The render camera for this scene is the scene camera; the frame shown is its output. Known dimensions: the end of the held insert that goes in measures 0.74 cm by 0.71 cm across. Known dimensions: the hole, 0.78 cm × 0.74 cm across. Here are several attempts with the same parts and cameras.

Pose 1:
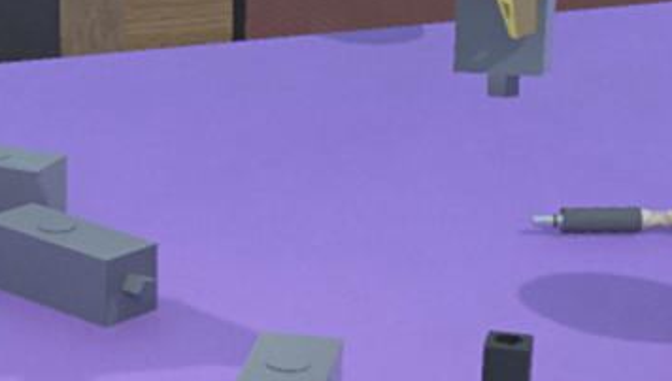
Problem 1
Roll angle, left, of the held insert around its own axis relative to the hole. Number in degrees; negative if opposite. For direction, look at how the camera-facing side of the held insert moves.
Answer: 0

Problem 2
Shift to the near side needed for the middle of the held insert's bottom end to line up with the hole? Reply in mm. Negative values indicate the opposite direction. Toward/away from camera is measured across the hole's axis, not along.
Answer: +0.1

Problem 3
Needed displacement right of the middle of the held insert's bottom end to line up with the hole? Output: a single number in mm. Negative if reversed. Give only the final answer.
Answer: +5.2
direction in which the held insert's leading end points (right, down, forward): [-0.02, 0.98, 0.17]
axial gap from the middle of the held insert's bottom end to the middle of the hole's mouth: 60.4 mm

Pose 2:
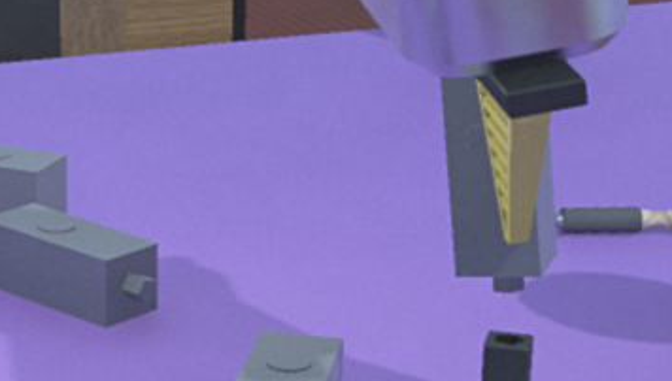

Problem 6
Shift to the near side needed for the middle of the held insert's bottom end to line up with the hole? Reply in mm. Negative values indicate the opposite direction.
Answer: +2.5

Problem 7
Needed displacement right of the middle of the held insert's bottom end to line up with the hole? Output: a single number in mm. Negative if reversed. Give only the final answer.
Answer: +0.8
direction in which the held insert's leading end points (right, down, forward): [0.12, 0.96, 0.24]
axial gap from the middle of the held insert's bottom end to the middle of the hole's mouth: 11.8 mm

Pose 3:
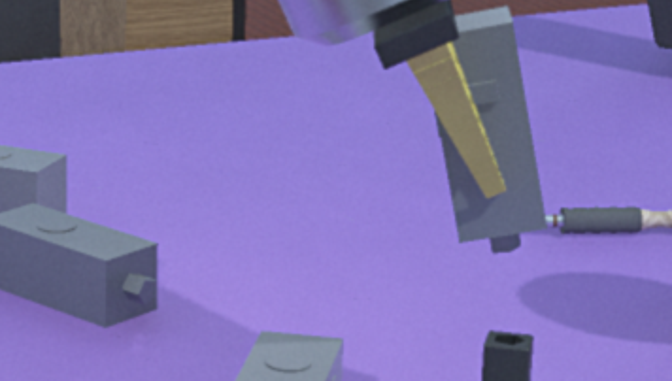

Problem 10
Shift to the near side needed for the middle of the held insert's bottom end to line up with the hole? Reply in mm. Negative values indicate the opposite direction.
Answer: -4.7

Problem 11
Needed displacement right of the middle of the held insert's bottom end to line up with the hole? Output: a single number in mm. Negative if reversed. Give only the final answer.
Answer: +2.2
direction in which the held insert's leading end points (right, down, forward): [0.22, 0.95, 0.23]
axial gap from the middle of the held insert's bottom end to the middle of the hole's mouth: 24.5 mm

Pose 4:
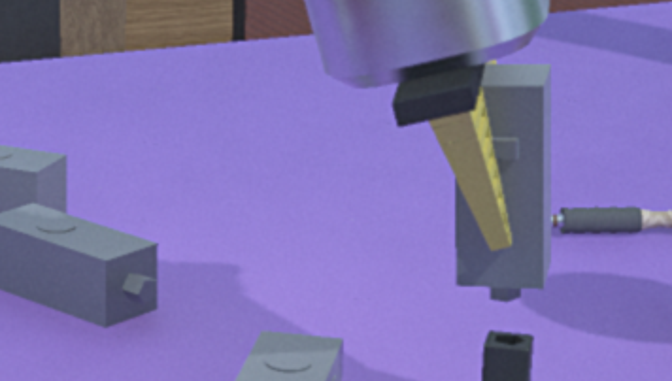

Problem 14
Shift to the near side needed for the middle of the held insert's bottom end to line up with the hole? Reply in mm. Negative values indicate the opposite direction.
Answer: +0.2

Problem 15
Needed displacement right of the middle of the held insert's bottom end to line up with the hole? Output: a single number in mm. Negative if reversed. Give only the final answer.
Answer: +1.7
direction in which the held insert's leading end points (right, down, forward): [0.07, 0.95, 0.31]
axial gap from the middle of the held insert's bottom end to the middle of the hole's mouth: 10.6 mm

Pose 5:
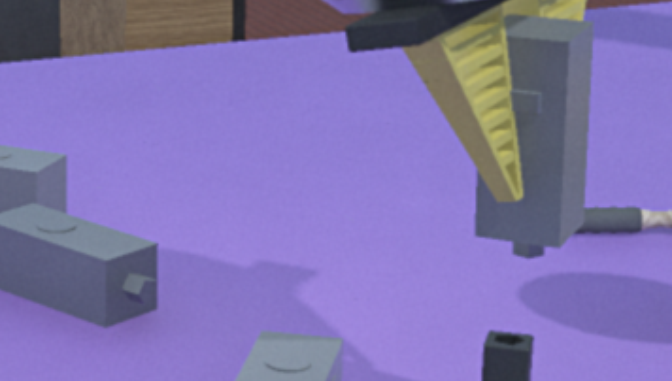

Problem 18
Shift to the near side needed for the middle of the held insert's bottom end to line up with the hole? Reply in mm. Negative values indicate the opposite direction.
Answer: -1.4

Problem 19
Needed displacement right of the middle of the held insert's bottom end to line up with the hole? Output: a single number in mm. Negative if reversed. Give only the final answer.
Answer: -3.2
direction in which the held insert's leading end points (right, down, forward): [0.04, 0.94, 0.33]
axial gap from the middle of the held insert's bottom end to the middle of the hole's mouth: 22.6 mm

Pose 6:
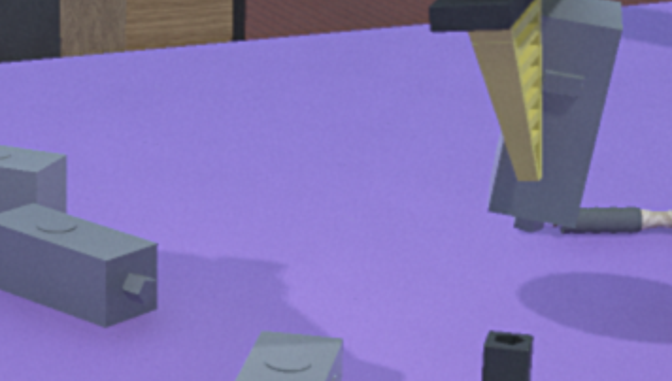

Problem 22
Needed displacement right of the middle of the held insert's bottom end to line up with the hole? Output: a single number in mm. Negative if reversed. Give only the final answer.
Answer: -2.4
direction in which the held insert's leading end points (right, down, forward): [-0.11, 0.90, 0.43]
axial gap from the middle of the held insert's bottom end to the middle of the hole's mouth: 28.8 mm

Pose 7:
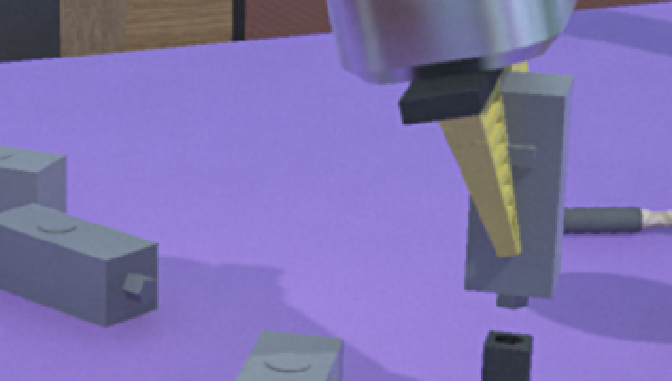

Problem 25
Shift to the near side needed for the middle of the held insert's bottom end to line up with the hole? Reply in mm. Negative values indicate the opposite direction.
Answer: 0.0

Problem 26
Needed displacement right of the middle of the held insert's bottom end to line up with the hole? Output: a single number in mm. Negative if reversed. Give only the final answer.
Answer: 0.0
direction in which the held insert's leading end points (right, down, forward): [0.01, 0.95, 0.32]
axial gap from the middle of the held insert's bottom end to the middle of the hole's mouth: 8.9 mm

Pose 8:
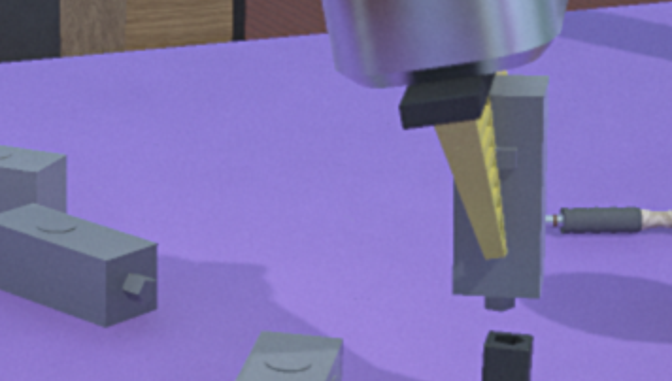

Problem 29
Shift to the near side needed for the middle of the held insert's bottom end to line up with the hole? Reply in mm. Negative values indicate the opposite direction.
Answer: +1.9

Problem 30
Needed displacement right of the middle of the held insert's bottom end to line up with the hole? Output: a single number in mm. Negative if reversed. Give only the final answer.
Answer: +2.9
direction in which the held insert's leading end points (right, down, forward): [0.05, 0.95, 0.31]
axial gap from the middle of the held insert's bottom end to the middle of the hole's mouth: 7.4 mm
